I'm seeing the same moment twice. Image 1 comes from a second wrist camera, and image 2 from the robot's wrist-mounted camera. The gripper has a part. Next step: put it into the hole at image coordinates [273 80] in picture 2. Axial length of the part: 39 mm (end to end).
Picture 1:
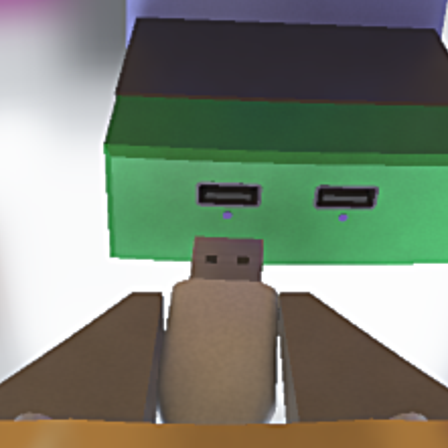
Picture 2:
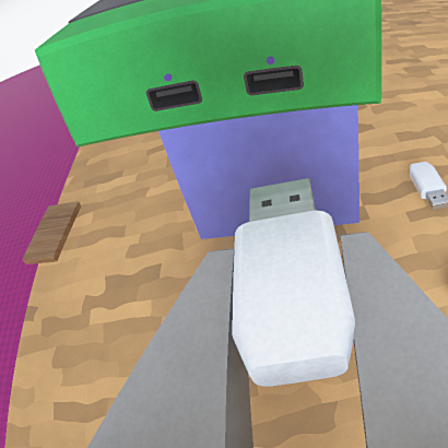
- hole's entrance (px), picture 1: (228, 195)
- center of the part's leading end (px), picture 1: (229, 245)
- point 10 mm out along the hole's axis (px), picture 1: (228, 224)
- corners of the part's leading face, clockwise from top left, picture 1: (194, 235), (264, 238), (263, 256), (195, 253)
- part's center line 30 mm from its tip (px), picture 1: (216, 386)
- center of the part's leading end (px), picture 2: (281, 191)
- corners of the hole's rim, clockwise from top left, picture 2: (246, 74), (298, 67), (301, 86), (249, 93)
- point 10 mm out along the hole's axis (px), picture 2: (272, 99)
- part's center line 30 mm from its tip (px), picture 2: (293, 317)
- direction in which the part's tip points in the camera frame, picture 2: [-0.12, -0.66, 0.75]
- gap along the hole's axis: 29 mm
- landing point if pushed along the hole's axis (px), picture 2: (281, 117)
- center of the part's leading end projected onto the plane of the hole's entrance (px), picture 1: (228, 153)
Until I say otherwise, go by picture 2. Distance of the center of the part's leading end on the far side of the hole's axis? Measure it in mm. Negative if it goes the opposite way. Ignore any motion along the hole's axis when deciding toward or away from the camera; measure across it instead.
10
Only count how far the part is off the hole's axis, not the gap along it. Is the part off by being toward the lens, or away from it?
Away from the lens, 10 mm.
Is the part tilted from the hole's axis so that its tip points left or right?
left
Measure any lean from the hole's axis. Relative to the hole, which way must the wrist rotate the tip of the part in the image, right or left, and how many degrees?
Right, 3 degrees
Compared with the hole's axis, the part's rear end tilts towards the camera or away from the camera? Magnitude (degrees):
towards, 4°
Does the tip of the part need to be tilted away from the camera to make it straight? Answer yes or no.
no
